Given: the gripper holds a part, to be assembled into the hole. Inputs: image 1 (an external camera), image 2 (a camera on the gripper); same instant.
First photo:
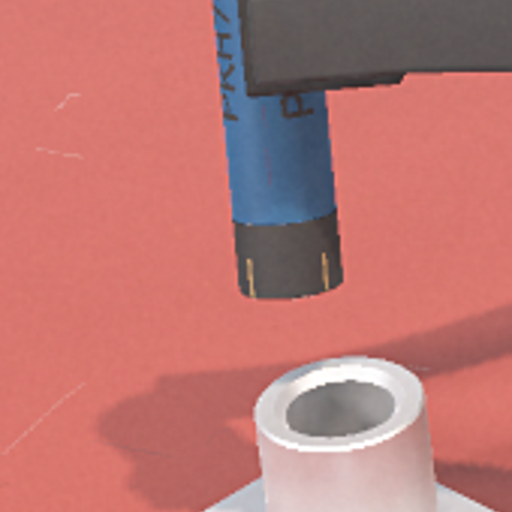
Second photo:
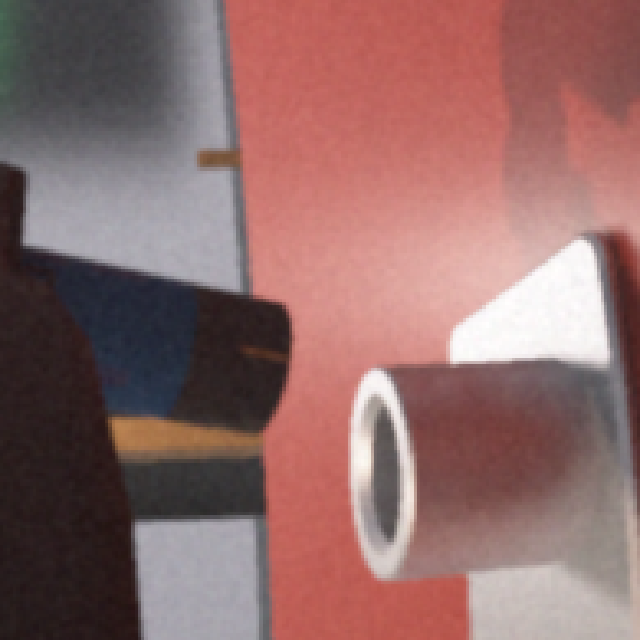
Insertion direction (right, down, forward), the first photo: [0.10, 0.96, 0.28]
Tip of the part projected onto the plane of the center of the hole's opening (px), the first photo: [301, 364]
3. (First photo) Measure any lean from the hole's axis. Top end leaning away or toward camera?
away
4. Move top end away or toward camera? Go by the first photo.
toward
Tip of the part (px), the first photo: [291, 287]
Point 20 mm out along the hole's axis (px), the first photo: [323, 267]
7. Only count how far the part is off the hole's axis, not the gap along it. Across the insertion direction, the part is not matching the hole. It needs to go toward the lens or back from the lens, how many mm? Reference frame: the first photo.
Toward the lens, 10.7 mm.
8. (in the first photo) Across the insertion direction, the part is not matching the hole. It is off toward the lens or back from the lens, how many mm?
Back from the lens, 10.7 mm.
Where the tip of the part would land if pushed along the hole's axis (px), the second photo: [377, 365]
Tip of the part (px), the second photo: [268, 369]
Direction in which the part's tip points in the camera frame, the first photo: [0.09, 1.00, 0.01]
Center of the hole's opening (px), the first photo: [339, 401]
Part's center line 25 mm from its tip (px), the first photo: [274, 105]
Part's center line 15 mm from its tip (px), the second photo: [129, 341]
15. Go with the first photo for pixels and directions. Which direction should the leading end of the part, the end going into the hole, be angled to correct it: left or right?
right
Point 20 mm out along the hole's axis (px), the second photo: [191, 483]
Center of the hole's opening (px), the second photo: [377, 474]
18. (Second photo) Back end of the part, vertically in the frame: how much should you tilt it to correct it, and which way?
12°, down
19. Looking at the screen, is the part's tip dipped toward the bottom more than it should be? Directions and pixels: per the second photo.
Yes
